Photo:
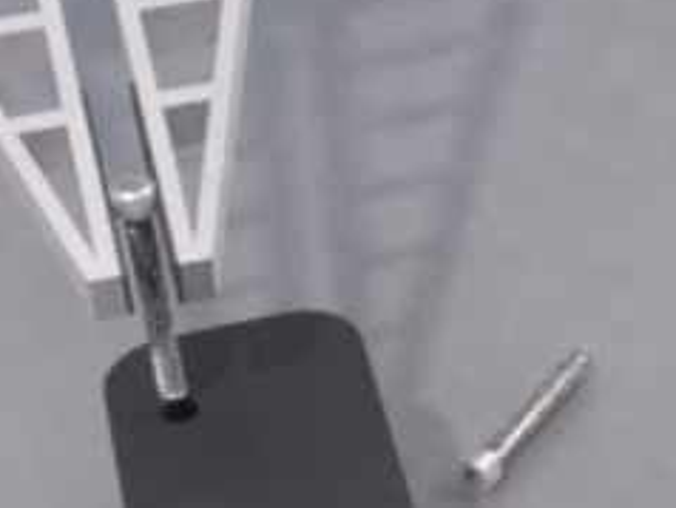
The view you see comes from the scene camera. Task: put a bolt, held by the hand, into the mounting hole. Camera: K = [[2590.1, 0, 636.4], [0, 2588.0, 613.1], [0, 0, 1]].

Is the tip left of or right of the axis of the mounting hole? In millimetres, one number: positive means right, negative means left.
-0.2
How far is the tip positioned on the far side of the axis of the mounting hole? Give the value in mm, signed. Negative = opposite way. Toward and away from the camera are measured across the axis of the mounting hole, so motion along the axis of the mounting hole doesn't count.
0.3
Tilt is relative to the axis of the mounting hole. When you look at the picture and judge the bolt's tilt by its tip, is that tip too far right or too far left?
The tip is too far left.
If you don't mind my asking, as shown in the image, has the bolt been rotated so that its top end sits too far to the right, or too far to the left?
Its top end sits 2° too far to the right.
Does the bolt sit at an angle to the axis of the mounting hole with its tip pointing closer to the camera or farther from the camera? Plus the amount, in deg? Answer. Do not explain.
4° closer
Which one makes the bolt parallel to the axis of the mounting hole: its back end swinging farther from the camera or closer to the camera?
Closer
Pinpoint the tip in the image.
(172, 392)
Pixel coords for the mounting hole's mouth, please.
(179, 411)
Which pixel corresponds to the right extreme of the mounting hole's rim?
(198, 406)
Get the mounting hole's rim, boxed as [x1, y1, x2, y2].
[159, 398, 198, 423]
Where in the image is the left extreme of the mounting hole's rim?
(160, 415)
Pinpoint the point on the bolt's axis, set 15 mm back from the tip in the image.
(148, 271)
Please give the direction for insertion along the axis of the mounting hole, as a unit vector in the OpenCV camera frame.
[0.07, 0.72, 0.69]
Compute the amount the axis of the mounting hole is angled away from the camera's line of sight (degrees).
52
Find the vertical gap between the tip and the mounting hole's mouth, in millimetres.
2.4
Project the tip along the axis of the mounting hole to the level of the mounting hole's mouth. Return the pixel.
(177, 409)
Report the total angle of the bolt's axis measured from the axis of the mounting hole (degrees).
4
